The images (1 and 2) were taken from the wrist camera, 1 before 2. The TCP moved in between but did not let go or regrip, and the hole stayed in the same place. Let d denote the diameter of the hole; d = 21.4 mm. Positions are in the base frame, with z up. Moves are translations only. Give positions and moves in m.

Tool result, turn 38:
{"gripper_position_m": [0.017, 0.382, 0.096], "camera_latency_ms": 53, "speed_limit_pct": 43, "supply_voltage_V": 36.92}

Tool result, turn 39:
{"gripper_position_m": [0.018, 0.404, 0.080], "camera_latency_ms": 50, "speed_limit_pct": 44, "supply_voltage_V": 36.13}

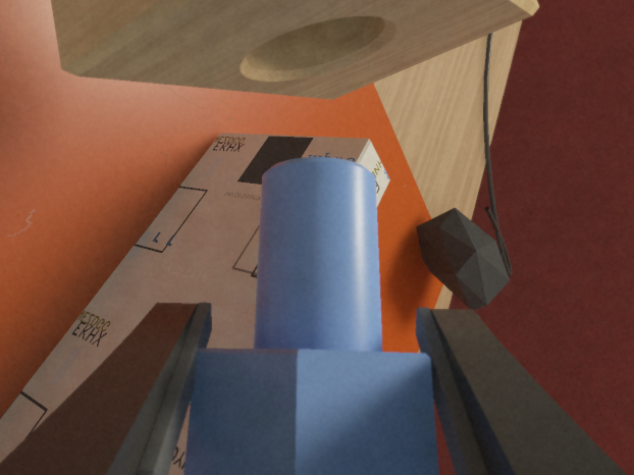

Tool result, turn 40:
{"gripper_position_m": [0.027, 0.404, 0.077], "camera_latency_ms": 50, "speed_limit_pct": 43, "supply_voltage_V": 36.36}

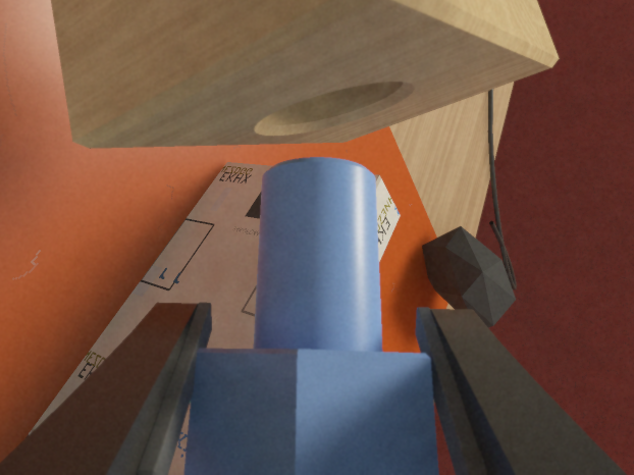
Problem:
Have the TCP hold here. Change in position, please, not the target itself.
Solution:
[0.000, 0.000, 0.000]
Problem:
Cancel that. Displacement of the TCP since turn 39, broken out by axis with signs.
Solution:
[0.009, 0.000, -0.003]
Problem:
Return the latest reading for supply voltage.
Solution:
36.36 V
